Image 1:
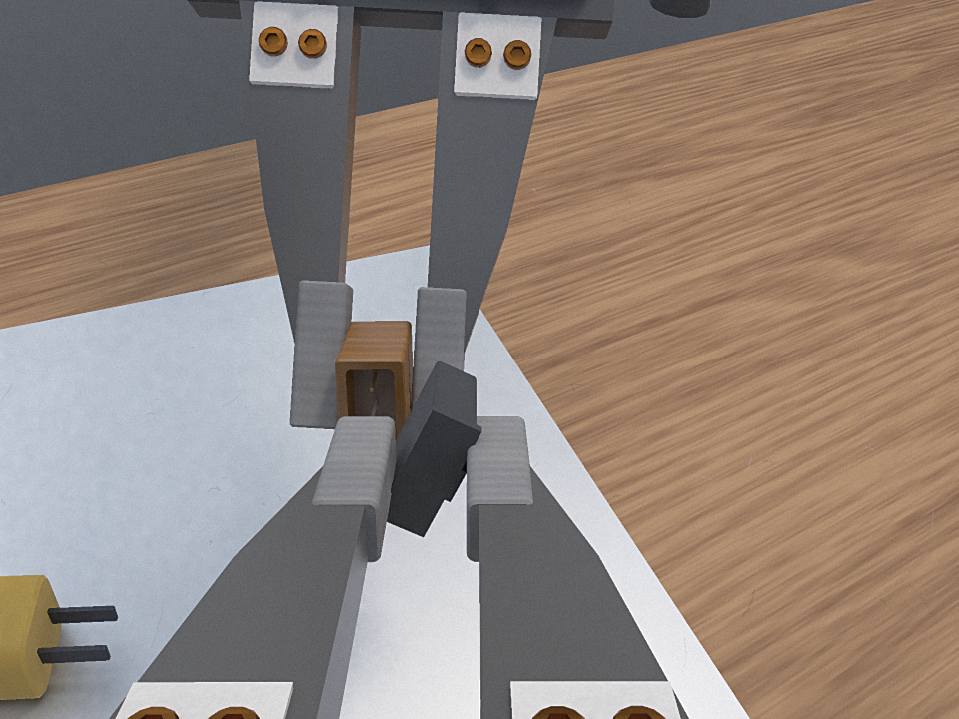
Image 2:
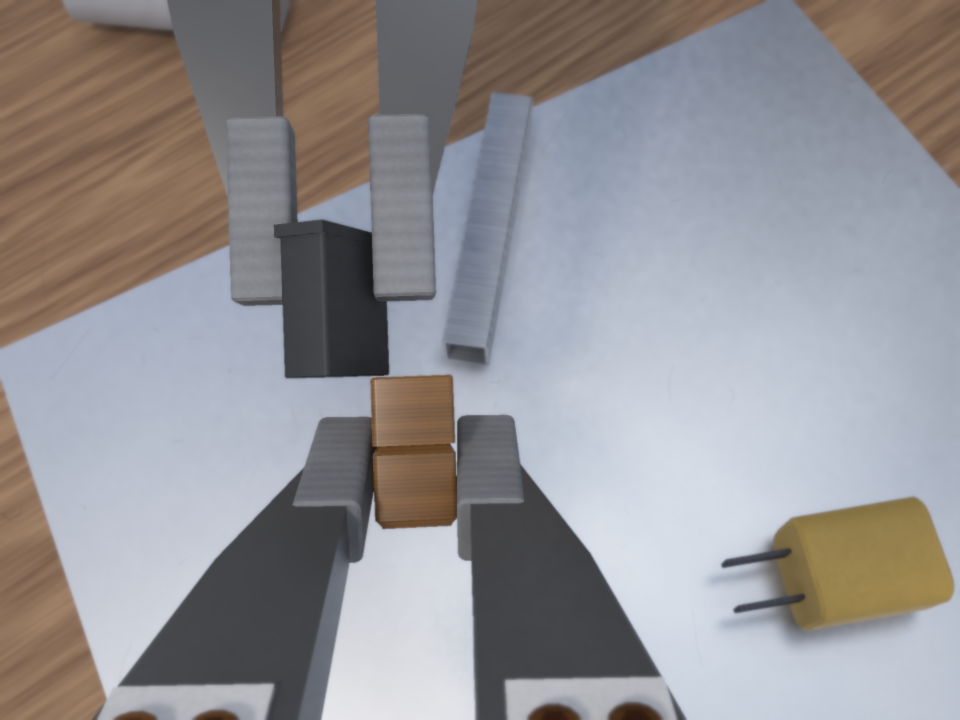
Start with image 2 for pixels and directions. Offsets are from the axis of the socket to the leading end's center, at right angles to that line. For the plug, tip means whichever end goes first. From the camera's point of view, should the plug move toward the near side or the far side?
Toward the far side.

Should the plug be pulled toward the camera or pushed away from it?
pushed

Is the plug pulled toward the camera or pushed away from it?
pulled

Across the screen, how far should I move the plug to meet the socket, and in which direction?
12 mm to the right

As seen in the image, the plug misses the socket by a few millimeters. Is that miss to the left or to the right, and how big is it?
To the left, 12 mm

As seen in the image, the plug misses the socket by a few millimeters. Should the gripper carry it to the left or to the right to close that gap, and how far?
To the right, 12 mm
